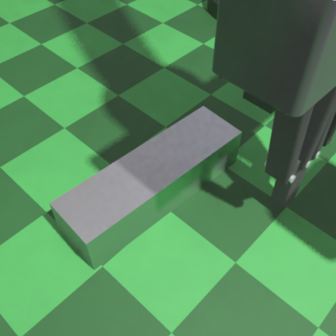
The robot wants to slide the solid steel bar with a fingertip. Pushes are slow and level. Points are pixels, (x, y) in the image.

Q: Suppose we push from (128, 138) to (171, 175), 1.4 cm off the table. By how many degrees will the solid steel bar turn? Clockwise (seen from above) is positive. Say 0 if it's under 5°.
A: 16
